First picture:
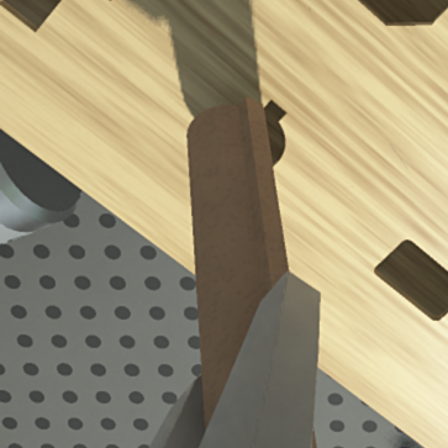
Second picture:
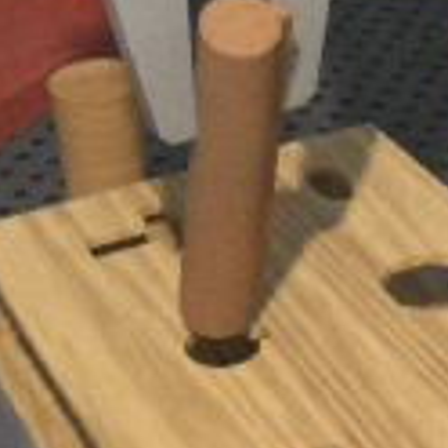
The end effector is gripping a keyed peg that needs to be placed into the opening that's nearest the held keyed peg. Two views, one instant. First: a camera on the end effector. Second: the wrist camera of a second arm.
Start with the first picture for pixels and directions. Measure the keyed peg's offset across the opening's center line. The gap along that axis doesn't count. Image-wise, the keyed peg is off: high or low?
High

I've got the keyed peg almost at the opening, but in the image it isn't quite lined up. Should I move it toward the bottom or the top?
bottom

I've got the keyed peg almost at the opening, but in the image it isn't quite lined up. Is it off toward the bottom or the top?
top

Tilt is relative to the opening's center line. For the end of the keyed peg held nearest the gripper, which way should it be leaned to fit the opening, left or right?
left

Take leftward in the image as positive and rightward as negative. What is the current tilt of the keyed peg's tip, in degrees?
15°

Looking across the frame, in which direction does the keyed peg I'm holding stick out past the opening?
To the left.

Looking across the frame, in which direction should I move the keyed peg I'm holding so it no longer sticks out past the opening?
To the right.

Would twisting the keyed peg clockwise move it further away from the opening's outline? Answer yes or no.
No

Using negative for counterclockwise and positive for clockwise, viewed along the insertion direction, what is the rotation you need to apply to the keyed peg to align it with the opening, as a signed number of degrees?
+5°

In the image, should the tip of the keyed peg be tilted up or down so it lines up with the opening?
down
